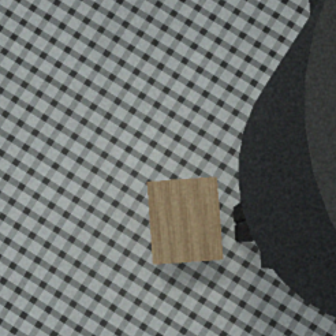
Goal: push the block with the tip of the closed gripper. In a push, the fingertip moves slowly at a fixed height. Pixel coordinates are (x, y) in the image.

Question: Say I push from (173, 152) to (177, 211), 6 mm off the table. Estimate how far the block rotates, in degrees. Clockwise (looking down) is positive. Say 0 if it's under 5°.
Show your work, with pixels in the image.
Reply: In the image, it goes mostly down.
The center of mass is at (181, 224).
The push's line passes through the center of mass.
Pushing down, through the center of mass, slides it with almost no turn.
Answer: 0
